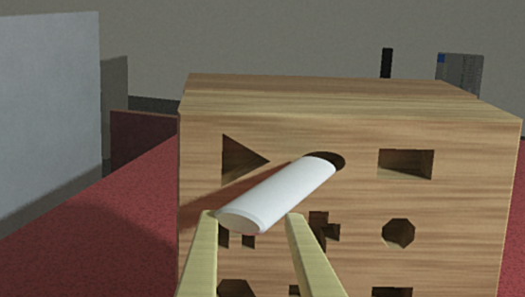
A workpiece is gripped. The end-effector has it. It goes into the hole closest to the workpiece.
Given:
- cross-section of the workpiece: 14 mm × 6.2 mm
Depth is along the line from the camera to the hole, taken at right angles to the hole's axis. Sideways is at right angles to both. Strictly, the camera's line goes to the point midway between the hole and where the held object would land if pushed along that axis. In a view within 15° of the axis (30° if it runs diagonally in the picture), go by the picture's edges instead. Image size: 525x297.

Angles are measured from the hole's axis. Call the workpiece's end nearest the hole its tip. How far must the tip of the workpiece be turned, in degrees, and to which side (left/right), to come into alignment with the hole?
25 degrees, left
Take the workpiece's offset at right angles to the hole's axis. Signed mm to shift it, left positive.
-2.3 mm
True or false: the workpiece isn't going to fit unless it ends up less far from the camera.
False
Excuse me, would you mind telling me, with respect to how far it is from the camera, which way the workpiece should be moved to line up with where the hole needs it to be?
Farther from the camera
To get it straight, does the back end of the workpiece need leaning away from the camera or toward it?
Away from the camera
